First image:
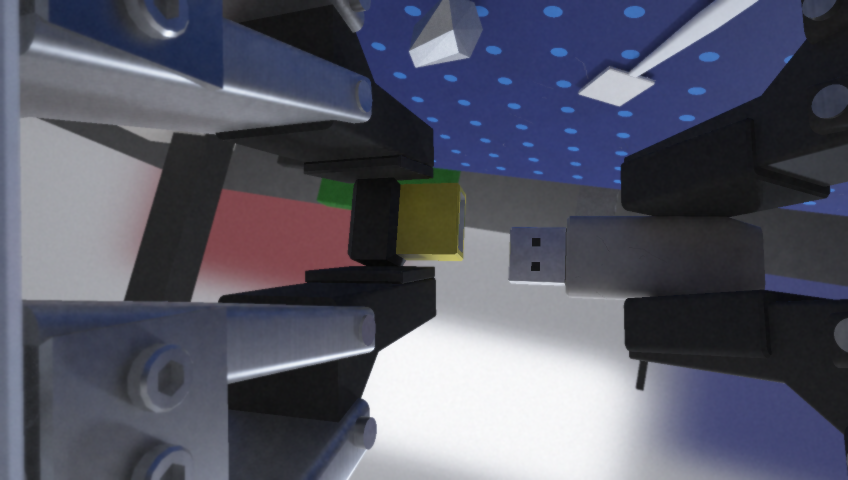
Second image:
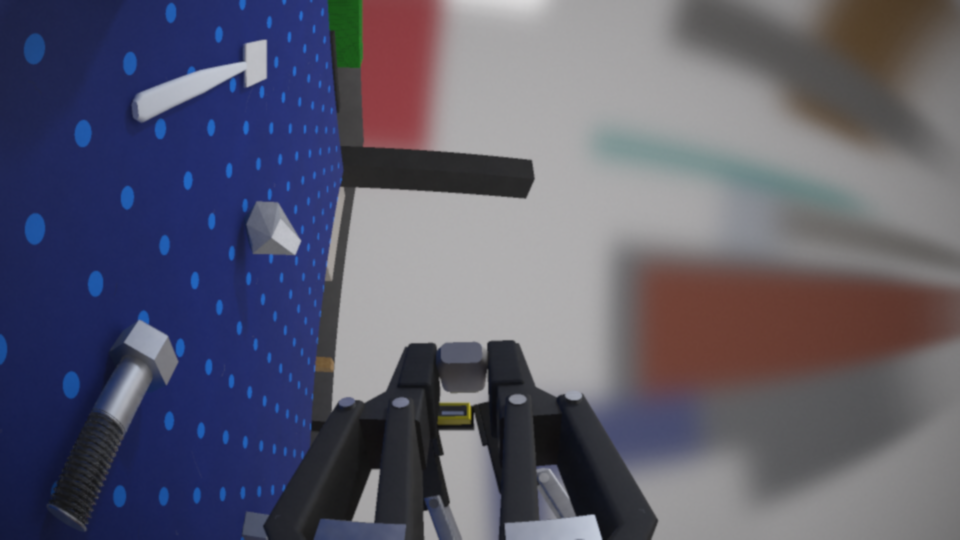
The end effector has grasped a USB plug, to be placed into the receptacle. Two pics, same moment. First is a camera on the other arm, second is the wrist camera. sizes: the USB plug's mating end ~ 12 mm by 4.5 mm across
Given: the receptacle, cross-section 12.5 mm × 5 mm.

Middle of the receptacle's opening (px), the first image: (461, 222)
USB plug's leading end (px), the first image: (510, 255)
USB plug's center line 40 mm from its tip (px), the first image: (712, 260)
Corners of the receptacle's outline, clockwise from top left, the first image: (460, 191), (465, 197), (462, 253), (458, 249)
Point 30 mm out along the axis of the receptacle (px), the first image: (610, 221)
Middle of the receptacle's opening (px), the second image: (452, 410)
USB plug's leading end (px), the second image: (464, 388)
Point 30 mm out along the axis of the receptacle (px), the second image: (447, 394)
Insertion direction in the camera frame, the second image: [0.00, 0.51, 0.86]
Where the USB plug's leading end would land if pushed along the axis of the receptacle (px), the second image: (465, 393)
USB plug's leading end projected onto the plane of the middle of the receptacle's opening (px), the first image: (467, 255)
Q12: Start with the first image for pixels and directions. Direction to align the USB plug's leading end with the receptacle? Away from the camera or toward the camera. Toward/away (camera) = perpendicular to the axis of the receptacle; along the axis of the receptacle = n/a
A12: Toward
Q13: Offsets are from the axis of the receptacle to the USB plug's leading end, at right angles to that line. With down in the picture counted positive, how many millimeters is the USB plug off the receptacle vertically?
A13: 7.1 mm
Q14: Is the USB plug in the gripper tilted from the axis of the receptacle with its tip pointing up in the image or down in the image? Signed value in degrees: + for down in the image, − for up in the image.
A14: -1
